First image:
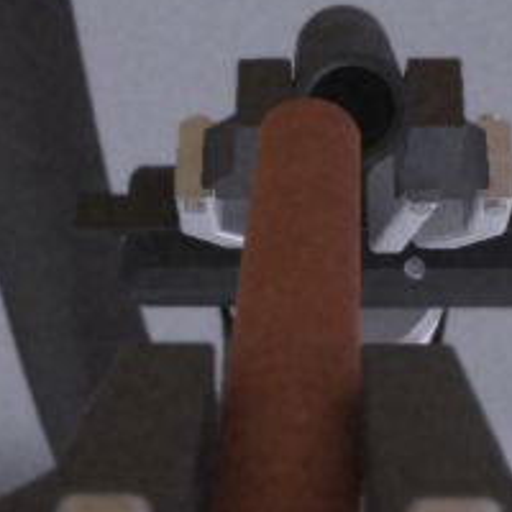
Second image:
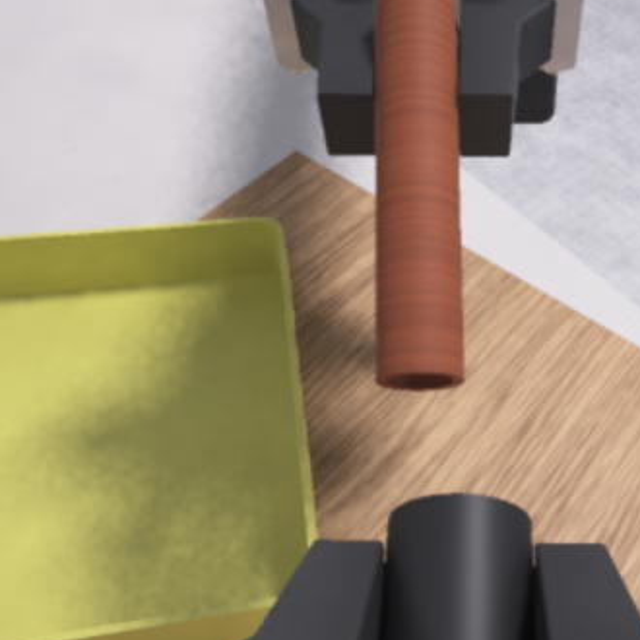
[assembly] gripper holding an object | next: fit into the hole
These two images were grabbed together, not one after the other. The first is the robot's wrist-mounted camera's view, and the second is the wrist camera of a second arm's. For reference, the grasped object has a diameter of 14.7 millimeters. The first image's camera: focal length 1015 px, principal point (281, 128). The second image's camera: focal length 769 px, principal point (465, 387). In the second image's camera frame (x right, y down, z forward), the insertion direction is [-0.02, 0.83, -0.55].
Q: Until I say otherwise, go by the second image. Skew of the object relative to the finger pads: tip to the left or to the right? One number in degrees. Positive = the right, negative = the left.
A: +2

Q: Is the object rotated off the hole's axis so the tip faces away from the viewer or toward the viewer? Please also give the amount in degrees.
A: 21 deg away

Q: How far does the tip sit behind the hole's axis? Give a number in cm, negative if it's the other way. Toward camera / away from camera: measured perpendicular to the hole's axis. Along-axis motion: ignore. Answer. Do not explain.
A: +0.3

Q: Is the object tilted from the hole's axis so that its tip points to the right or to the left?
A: right

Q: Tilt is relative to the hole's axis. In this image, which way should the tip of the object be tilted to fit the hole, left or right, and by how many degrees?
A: Left, 3 degrees
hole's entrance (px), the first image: (351, 111)
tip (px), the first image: (308, 139)
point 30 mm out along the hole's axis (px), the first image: (359, 164)
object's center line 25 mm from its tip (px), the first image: (300, 262)
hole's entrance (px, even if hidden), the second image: (460, 524)
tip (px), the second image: (420, 381)
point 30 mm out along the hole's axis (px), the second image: (463, 354)
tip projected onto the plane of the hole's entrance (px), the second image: (411, 531)
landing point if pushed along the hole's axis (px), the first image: (308, 96)
